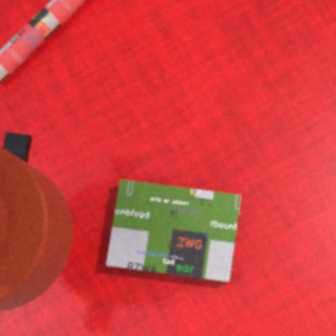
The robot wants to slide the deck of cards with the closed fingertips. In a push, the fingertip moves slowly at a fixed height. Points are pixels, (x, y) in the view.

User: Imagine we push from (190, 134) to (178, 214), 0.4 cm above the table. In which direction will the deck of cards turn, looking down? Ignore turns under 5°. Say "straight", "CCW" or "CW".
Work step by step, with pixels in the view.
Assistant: In the view, it goes mostly down.
The center of mass is at (175, 231).
The push's line passes through the center of mass.
Pushing down, through the center of mass, slides it with almost no turn.
Answer: straight
